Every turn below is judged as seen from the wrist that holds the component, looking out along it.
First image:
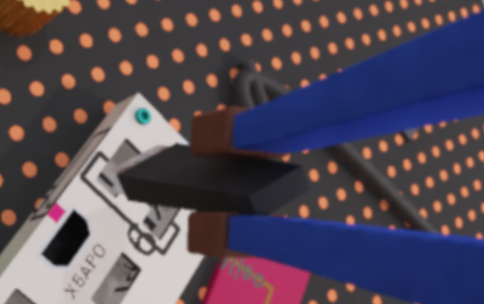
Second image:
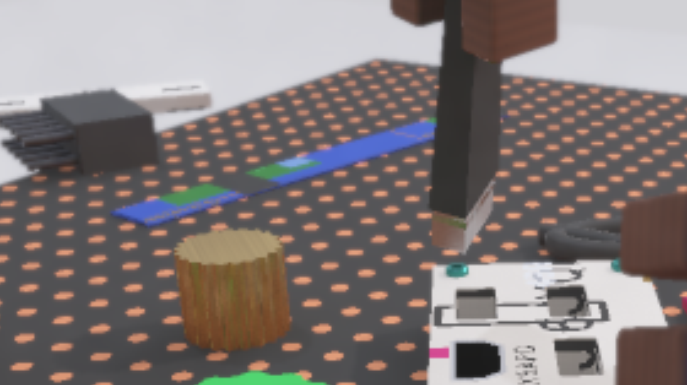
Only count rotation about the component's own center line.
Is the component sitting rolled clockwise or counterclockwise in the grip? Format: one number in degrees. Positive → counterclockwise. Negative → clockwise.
+30.8
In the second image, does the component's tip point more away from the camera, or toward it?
Away
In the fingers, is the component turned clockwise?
No
